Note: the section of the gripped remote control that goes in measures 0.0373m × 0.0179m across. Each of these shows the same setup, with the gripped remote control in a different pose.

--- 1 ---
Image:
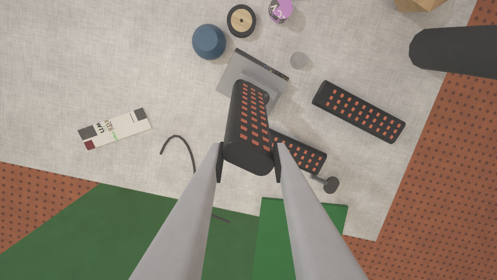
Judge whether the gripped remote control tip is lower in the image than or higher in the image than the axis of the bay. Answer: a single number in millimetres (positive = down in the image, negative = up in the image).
-4.8

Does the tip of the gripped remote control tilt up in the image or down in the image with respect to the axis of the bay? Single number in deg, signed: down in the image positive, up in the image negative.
-11

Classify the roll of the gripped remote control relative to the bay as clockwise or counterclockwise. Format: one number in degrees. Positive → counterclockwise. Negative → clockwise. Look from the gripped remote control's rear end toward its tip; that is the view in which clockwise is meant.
-2
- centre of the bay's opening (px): [253, 94]
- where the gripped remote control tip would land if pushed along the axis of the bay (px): [248, 90]

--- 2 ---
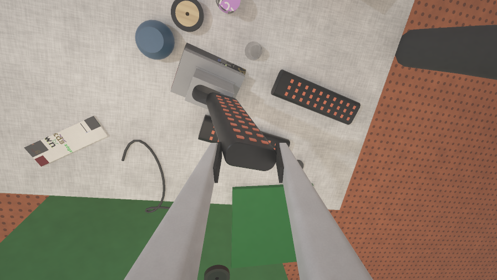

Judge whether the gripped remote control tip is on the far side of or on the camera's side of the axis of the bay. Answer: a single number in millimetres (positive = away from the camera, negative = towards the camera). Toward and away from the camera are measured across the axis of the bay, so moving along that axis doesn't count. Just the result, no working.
4.1

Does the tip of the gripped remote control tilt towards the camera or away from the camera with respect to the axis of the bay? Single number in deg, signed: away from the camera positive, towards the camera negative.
4

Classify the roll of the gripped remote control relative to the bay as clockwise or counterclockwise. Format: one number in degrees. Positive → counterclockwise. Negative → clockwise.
6
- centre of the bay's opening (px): [209, 97]
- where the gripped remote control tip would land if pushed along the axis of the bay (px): [222, 101]

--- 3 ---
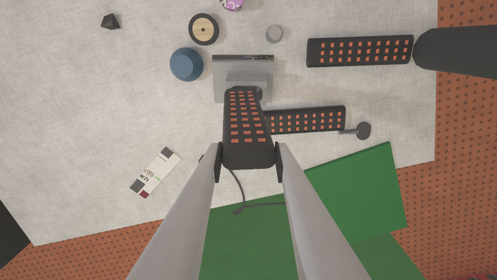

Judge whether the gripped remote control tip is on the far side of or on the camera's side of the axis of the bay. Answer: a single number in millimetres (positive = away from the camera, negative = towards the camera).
-1.9

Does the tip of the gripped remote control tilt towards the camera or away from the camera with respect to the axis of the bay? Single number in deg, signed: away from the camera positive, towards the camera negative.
0

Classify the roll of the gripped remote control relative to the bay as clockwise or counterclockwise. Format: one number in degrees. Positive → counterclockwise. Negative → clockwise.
0
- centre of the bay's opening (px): [246, 94]
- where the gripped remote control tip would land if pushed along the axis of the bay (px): [240, 92]
